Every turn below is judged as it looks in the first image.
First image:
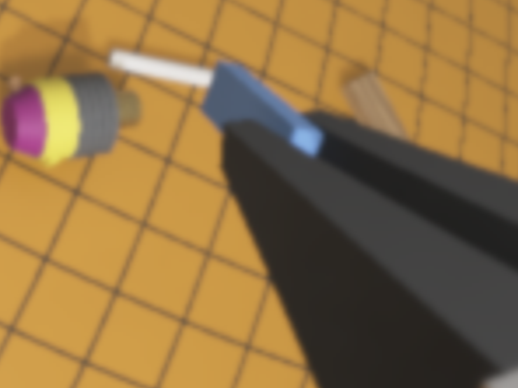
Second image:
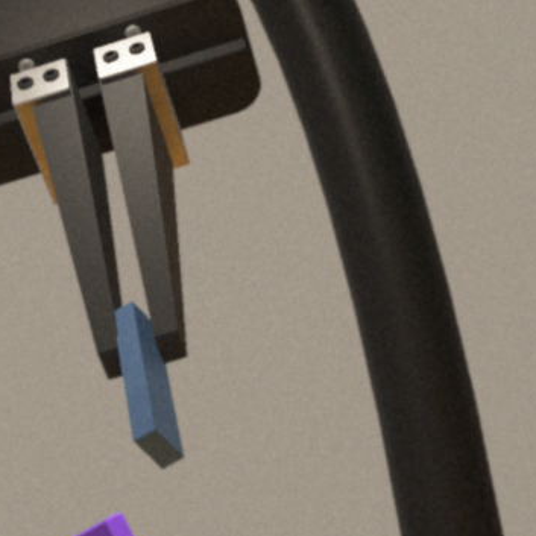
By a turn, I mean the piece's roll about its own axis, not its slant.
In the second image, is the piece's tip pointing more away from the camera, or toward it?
Toward
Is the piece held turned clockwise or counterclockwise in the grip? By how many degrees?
Clockwise, 18 degrees
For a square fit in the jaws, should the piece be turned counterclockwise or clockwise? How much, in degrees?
Counterclockwise, 18 degrees
